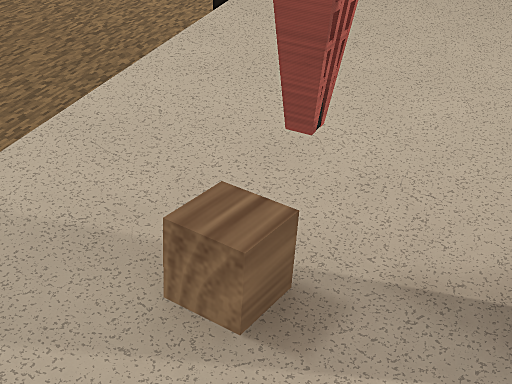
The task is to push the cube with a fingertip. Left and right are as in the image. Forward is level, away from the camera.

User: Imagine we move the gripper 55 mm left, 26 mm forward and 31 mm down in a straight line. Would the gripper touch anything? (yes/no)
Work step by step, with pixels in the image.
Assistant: Path of the gripper's tip: (304, 126) to (176, 158)
Height above the table: 65 mm to 34 mm
Nothing is in the way.
Answer: no
